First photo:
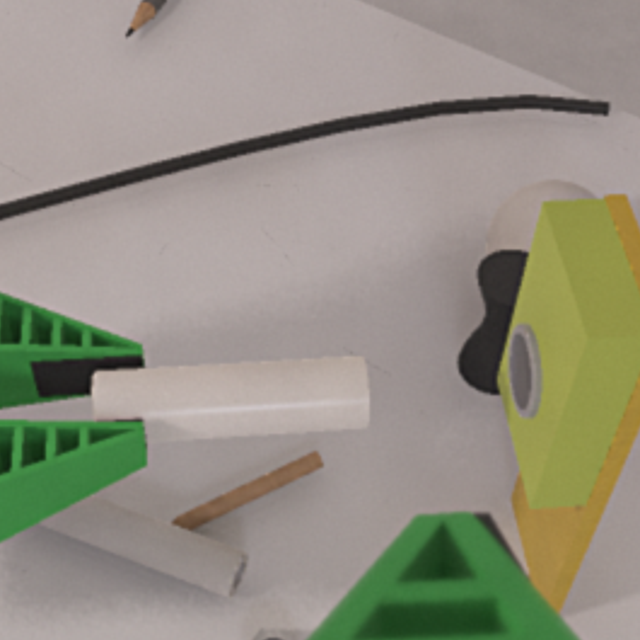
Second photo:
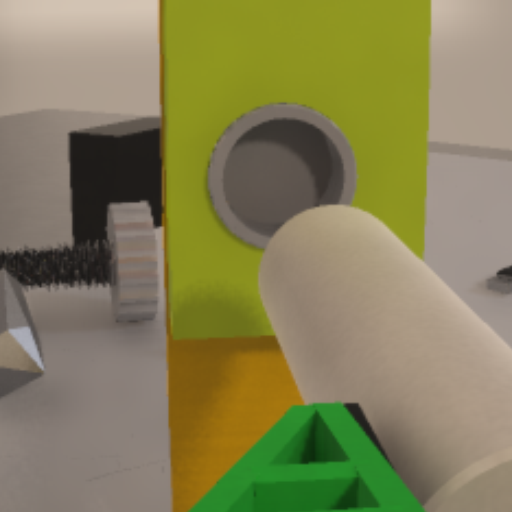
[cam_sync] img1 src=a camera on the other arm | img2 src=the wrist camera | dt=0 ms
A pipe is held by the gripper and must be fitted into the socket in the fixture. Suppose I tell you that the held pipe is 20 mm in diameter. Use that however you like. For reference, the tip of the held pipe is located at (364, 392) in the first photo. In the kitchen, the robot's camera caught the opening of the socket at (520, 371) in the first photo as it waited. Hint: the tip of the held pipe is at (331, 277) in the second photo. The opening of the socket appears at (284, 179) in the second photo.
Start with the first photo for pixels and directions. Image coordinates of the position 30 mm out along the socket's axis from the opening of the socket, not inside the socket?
(413, 377)

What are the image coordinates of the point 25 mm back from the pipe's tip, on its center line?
(274, 397)

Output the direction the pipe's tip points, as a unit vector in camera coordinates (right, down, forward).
[0.99, -0.06, 0.10]

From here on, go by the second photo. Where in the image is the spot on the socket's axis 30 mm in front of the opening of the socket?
(314, 218)

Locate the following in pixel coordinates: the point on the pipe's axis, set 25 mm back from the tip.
(374, 340)

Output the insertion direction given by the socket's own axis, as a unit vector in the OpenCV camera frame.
[-0.11, -0.27, 0.96]

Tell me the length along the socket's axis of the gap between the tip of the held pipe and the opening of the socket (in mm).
43 mm

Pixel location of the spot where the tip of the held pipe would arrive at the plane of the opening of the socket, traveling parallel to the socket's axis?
(283, 207)

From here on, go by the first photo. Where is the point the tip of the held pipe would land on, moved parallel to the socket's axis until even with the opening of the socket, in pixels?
(517, 382)

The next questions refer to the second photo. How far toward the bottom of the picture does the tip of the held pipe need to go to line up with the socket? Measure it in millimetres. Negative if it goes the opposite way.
-5

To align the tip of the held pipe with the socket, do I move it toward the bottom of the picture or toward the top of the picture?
Up

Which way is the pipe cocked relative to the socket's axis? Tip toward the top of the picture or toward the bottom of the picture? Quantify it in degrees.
0°
